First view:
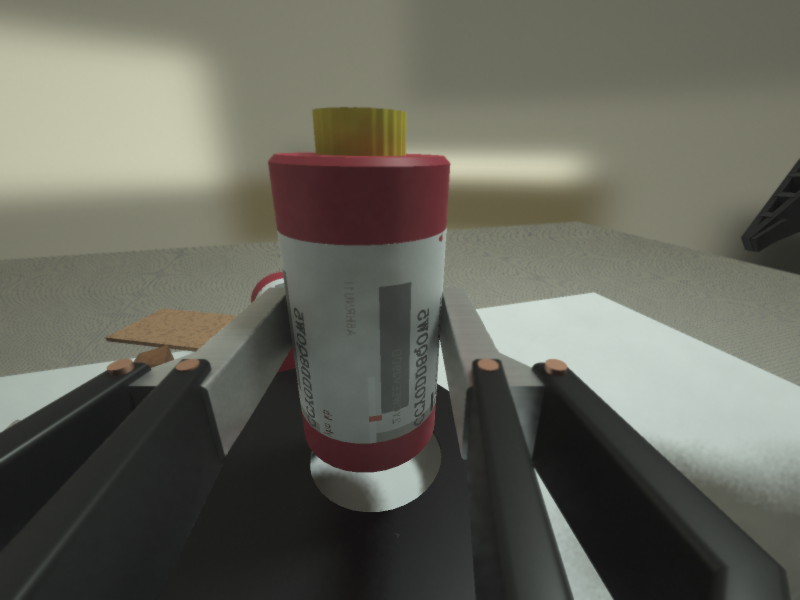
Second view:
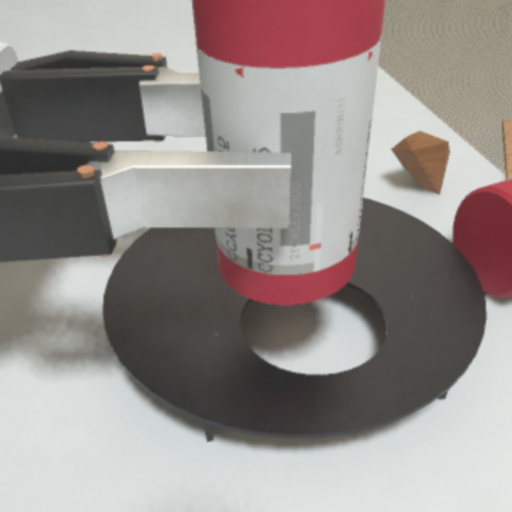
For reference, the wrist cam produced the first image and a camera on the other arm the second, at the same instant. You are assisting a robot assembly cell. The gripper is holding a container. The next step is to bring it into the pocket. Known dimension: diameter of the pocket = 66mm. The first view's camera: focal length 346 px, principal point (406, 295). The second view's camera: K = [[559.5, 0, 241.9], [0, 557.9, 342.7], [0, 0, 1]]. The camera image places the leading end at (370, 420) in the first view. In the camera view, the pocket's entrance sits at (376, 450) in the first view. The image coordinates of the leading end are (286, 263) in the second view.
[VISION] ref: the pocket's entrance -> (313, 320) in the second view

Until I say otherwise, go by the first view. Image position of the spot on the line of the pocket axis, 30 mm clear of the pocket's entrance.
(374, 402)
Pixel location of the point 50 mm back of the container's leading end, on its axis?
(367, 320)
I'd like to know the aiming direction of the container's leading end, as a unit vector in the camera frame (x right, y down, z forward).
[-0.01, 0.92, 0.40]
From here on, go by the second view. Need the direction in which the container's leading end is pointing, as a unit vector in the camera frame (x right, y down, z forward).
[0.05, 0.70, 0.71]
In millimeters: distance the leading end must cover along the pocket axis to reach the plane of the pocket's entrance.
30.6 mm
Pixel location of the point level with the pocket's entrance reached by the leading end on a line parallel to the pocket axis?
(285, 318)
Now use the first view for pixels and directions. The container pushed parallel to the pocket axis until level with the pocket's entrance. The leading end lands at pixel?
(373, 471)
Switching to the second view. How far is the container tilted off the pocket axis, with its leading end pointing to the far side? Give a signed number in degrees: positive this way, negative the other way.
1
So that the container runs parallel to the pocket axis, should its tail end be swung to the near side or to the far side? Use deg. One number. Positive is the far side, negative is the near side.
1
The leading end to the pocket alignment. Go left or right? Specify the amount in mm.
right, 12.6 mm
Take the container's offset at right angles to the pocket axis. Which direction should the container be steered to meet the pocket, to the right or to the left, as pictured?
It should be steered to the right.
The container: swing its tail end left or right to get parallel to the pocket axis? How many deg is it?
right, 1 degree
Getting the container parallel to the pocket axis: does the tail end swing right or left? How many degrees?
right, 1 degree
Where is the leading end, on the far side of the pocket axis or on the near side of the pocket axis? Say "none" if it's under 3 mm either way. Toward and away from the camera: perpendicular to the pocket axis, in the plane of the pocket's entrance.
none
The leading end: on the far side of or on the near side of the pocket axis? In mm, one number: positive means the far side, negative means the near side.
0.7
